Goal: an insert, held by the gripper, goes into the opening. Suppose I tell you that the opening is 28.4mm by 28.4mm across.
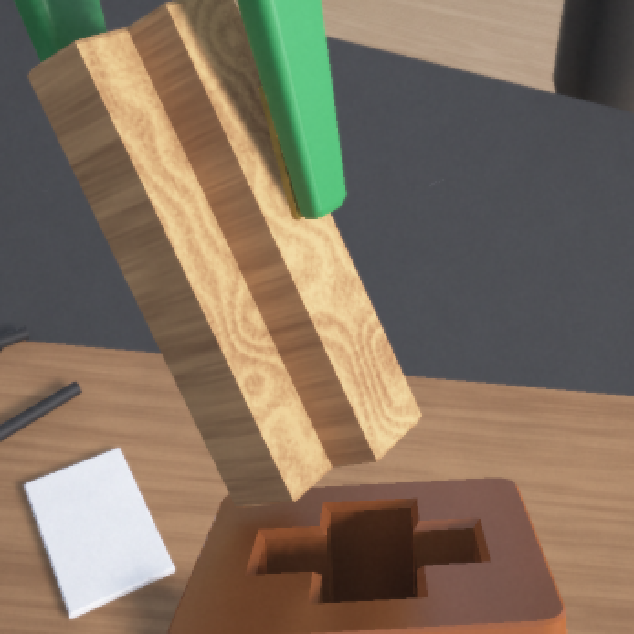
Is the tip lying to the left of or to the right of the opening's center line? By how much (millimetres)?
5.0 mm left
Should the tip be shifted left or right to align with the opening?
Right
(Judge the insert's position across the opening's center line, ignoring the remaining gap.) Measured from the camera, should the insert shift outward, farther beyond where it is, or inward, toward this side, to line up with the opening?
Inward
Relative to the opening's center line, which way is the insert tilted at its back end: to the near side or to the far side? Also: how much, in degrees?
1° to the near side
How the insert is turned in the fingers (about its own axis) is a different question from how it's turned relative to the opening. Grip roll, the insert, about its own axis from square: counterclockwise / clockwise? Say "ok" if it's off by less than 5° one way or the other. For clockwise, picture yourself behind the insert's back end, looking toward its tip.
ok
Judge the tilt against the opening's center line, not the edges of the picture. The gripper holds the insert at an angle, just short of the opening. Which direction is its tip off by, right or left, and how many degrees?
Right, 22 degrees
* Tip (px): (328, 451)
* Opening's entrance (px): (369, 544)
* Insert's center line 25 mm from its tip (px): (255, 294)
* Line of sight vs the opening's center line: 66°
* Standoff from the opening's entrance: 8.3 mm
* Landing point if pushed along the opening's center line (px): (330, 507)
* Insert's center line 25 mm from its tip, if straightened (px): (320, 278)
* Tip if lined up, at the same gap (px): (366, 483)
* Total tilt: 22°
